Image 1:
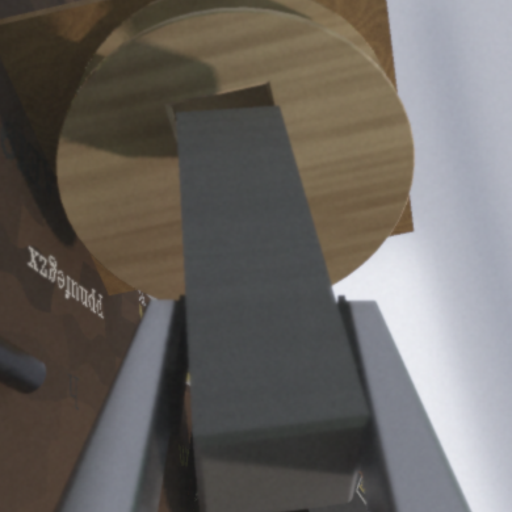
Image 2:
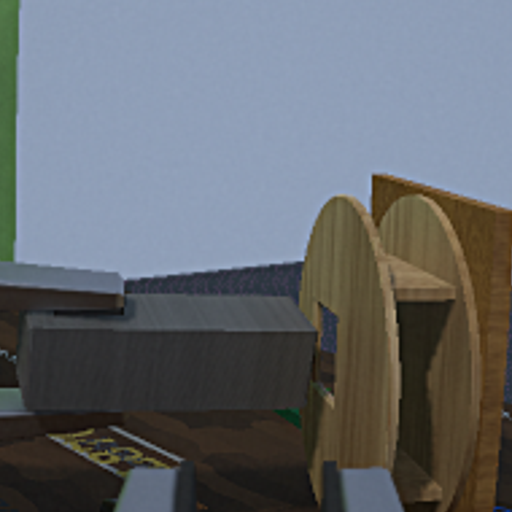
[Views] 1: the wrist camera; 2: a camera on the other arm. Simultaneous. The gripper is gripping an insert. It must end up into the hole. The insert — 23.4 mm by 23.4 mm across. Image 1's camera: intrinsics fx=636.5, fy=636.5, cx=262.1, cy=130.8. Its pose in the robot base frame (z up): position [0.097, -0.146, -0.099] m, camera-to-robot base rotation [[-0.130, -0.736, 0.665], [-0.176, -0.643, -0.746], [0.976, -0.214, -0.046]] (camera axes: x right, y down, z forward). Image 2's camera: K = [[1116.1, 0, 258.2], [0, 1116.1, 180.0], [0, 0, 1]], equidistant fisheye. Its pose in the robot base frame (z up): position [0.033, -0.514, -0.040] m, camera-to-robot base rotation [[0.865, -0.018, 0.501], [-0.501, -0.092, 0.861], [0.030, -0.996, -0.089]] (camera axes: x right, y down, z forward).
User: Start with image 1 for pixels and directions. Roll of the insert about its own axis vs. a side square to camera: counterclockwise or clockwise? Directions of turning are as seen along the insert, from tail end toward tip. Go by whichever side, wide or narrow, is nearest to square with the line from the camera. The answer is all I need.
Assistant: Clockwise
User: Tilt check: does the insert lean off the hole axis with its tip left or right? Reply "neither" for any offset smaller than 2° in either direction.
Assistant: Left
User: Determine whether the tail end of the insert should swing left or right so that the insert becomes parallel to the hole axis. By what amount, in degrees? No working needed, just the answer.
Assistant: Left, 4°
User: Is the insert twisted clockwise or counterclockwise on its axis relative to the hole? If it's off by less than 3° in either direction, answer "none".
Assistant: Clockwise
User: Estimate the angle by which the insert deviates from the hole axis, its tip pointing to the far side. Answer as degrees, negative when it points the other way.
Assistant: -6
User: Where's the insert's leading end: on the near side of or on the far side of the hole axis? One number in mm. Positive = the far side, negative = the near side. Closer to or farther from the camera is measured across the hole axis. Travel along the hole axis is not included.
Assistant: -1.1
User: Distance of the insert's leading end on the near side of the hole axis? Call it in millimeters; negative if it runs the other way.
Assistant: 1.1
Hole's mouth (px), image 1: [229, 137]
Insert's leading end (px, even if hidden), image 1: [228, 147]
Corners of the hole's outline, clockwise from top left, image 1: [169, 106], [266, 85], [285, 166], [195, 186]
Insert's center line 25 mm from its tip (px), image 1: [240, 220]
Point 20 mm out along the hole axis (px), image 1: [231, 183]
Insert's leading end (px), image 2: [299, 351]
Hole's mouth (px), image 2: [323, 351]
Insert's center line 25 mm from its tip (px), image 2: [213, 351]
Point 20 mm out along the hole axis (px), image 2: [252, 353]
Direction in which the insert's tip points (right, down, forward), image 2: [0.95, 0.05, 0.32]
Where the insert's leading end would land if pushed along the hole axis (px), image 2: [322, 350]
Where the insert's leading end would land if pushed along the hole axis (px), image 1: [228, 133]
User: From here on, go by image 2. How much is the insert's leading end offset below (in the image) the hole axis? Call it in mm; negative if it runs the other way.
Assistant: -0.3
